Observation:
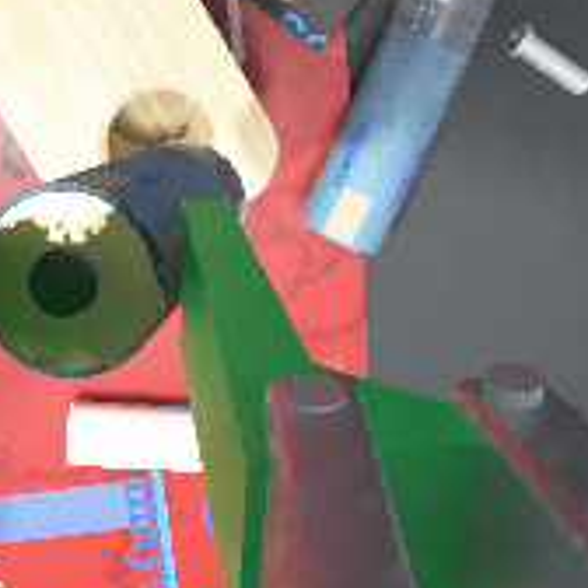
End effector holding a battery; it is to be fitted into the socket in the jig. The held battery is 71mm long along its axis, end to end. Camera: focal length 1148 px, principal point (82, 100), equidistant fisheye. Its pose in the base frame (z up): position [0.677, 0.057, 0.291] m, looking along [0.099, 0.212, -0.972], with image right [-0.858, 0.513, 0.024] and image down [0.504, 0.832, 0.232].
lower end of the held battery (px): (183, 204)
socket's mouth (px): (161, 145)
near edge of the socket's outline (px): (144, 95)
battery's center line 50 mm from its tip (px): (110, 252)
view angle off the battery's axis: 12.0 degrees
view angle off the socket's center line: 16.6 degrees
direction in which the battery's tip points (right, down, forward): [0.26, -0.03, 0.97]
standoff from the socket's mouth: 44.9 mm
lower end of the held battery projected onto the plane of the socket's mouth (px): (158, 132)
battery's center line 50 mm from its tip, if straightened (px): (226, 334)

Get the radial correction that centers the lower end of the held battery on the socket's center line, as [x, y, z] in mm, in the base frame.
[0.9, 2.7, 0.0]

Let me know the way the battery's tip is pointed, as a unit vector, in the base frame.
[-0.14, 0.31, -0.94]

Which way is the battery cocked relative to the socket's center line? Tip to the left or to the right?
right

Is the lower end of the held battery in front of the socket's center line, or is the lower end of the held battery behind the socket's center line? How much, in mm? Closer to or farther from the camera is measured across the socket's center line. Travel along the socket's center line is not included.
in front, 2.9 mm

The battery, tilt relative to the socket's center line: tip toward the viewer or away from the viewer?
away
